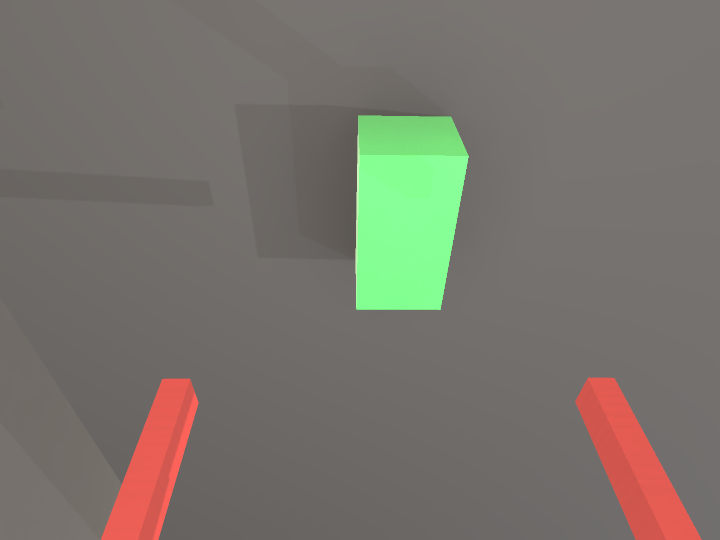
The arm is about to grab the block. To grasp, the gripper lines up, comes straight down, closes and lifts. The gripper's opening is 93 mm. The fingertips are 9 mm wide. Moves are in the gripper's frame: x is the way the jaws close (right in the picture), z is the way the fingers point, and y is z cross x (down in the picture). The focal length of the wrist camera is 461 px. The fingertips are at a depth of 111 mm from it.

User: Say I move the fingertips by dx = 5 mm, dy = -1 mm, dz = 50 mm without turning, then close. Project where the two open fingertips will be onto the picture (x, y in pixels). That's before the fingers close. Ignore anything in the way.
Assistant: (251, 257) and (537, 259)

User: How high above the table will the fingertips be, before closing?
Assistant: 31 mm

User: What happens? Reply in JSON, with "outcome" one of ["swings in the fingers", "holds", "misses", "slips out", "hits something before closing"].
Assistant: {"outcome": "misses"}

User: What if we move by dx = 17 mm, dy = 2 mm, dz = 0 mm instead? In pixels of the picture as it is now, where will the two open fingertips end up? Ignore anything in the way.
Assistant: (269, 394) and (646, 393)

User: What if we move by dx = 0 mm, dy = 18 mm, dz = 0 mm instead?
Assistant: (209, 429) and (559, 428)

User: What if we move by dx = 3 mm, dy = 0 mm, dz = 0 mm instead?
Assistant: (206, 389) and (591, 388)

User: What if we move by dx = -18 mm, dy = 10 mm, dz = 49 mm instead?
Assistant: (183, 284) and (461, 284)

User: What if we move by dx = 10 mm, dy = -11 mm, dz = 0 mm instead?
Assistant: (228, 358) and (639, 357)

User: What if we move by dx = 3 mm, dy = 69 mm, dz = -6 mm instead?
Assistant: (243, 535) and (527, 532)

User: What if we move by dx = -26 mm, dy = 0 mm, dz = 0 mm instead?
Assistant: (83, 390) and (472, 389)
